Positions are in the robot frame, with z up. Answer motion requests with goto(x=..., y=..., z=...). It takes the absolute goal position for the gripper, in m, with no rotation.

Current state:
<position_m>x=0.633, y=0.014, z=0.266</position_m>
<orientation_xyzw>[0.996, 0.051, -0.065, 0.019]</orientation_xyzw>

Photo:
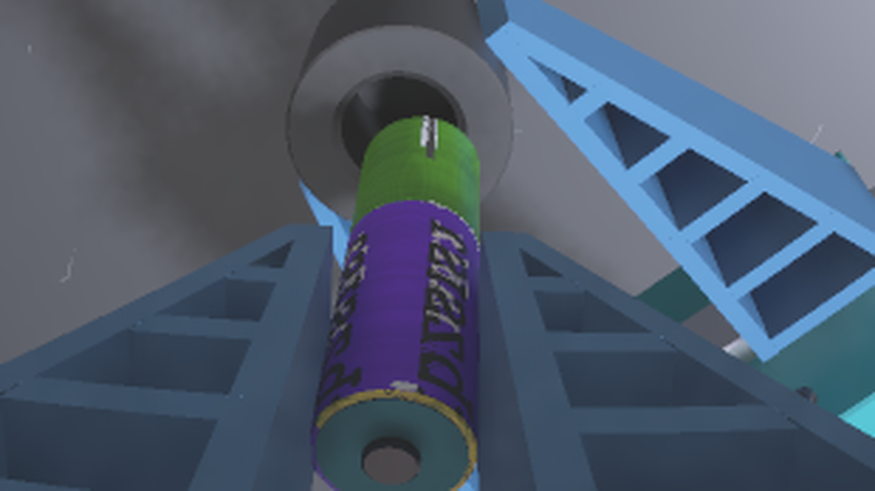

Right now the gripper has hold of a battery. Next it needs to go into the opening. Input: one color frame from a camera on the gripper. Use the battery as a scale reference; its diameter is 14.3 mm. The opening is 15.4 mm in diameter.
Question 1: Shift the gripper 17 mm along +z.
goto(x=0.633, y=0.014, z=0.283)
